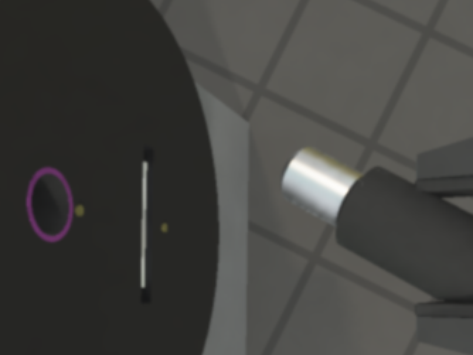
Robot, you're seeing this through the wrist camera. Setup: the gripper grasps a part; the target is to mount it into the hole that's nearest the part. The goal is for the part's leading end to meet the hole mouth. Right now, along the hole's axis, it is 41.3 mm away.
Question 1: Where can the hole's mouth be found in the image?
[51, 204]
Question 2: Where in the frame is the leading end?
[292, 169]
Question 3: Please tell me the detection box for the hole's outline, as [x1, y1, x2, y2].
[30, 173, 69, 236]
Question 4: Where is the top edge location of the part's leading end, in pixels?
[300, 151]
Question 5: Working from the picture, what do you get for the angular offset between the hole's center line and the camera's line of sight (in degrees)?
58°
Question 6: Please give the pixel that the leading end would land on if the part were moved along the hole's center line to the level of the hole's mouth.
[58, 170]
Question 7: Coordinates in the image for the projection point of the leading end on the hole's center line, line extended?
[289, 204]
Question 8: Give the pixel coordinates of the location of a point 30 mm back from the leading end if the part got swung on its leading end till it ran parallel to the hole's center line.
[467, 169]
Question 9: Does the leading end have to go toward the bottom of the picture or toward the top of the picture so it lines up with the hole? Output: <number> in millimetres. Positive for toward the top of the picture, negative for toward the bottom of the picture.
-5.9
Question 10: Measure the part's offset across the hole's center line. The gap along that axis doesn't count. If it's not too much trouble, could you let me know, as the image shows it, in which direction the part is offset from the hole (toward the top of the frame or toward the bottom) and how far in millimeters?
Toward the top of the frame, 5.9 mm
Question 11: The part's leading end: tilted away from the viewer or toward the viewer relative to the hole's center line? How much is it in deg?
Away, 14°
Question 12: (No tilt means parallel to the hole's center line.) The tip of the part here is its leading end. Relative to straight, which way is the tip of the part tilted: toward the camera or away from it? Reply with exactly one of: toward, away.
away
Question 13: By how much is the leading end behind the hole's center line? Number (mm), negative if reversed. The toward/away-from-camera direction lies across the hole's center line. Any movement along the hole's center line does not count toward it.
2.7
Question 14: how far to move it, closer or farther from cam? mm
closer, 2.7 mm
